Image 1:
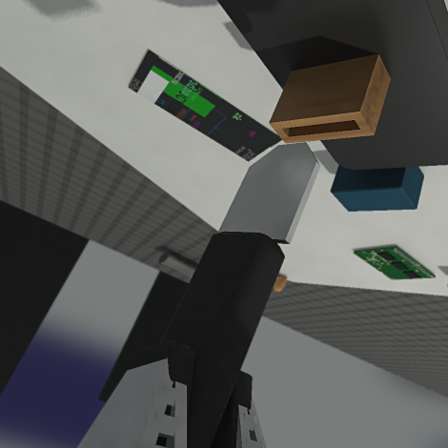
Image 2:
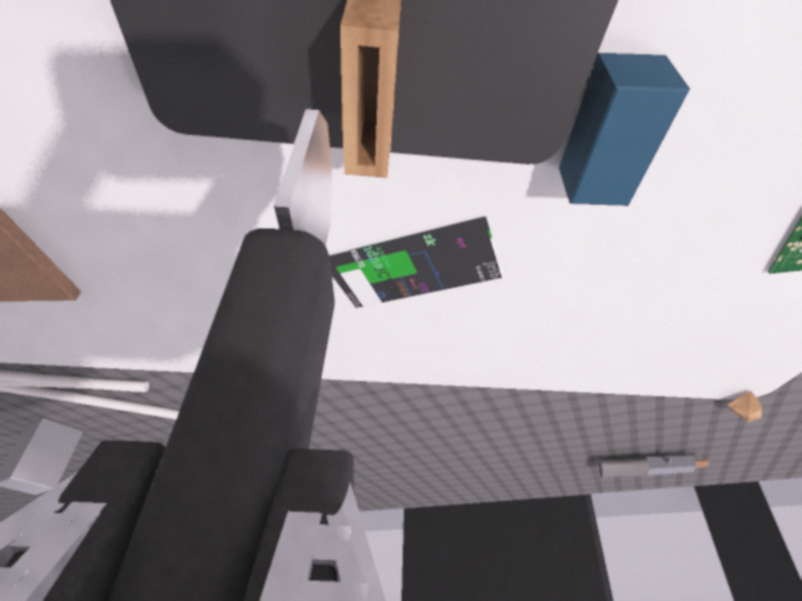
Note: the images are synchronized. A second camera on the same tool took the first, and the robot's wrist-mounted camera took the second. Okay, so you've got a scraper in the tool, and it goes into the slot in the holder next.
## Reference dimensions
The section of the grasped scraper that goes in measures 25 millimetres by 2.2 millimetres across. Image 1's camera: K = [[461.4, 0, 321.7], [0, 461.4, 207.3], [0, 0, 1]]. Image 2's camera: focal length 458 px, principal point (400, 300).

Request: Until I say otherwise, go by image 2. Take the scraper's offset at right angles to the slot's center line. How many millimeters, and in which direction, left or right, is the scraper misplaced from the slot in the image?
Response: 6.8 mm, left
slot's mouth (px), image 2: (367, 112)
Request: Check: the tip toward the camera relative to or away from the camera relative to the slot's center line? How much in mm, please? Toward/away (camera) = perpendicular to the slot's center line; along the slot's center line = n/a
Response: 2.5 mm away
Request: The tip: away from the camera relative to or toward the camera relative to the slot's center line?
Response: away
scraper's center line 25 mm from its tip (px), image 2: (303, 234)
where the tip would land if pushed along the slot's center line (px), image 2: (334, 114)
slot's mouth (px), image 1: (319, 128)
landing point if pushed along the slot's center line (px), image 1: (305, 114)
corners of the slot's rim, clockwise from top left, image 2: (357, 45), (380, 47), (375, 166), (357, 164)
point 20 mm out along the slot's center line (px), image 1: (300, 181)
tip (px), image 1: (292, 144)
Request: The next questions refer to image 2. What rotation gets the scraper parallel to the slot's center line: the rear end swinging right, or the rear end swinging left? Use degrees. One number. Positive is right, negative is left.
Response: +1
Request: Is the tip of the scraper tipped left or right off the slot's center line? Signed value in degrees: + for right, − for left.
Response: +1
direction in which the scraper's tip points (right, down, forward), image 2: [0.06, -0.80, 0.60]
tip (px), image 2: (326, 146)
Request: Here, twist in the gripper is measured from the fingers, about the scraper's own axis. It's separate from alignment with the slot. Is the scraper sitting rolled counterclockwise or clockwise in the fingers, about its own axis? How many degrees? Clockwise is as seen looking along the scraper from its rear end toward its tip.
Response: 0°
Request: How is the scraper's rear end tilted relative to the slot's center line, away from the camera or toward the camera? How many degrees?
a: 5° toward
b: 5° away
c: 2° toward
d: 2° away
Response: d
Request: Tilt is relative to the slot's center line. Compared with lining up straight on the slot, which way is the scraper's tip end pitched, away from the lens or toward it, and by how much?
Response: Toward the lens, 2°
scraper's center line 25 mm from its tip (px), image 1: (261, 216)
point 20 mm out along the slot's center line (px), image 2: (359, 168)
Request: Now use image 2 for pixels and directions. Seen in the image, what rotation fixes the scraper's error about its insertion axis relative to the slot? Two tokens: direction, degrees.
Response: clockwise 3
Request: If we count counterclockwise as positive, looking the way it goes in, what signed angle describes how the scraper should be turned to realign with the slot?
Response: -3°
